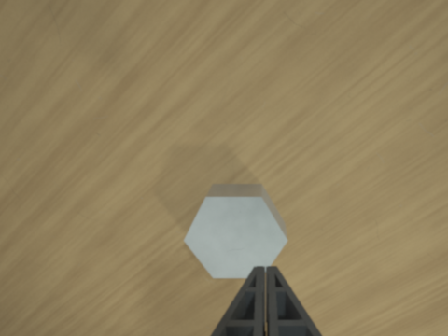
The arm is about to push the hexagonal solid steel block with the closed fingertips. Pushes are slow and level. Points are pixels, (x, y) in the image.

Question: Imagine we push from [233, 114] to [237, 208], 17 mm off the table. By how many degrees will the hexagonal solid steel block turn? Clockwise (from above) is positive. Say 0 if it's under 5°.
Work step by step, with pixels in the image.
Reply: In the image, it goes mostly down.
The center of mass is at [237, 231].
The push's line passes through the center of mass.
Pushing down, through the center of mass, slides it with almost no turn.
Answer: 0
